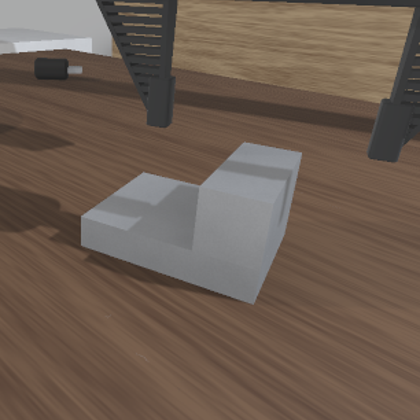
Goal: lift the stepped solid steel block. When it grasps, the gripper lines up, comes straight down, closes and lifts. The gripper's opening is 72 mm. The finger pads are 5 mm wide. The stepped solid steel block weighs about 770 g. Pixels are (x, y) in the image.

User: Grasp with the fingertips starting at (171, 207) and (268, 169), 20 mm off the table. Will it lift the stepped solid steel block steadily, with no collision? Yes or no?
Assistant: No
